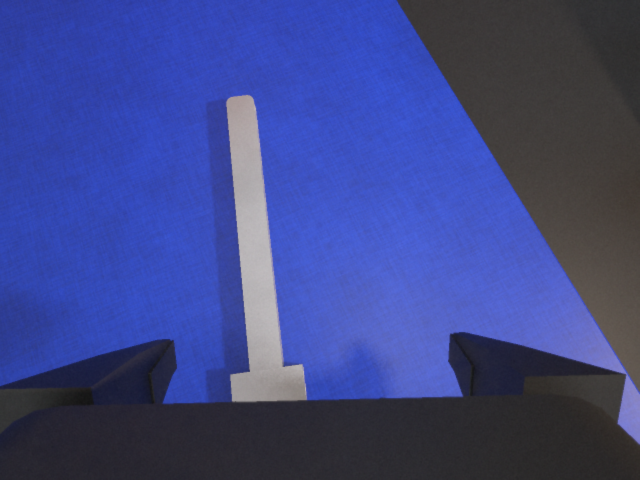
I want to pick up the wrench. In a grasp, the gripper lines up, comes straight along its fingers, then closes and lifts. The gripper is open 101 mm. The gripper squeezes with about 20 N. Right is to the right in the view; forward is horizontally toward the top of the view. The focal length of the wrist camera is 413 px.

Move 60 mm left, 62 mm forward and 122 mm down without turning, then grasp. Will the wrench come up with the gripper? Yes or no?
No

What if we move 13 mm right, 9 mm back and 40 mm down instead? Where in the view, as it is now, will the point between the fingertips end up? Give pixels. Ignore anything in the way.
(341, 373)

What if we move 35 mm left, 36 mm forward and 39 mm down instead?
(241, 274)
